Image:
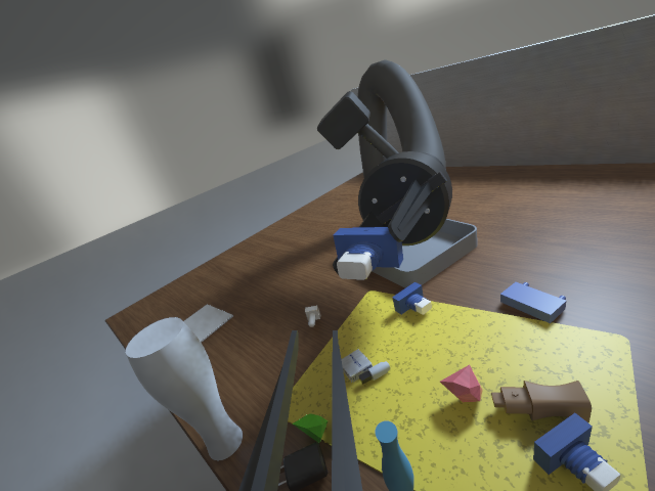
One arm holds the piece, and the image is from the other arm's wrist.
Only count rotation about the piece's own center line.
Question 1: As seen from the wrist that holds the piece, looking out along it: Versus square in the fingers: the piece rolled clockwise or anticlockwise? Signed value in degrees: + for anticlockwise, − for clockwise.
32

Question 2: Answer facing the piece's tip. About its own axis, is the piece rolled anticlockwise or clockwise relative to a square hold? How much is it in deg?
clockwise, 32°

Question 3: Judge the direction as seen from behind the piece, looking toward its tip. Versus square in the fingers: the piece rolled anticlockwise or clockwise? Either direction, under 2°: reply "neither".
anticlockwise

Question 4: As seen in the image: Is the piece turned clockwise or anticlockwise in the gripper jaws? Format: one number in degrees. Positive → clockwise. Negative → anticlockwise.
32
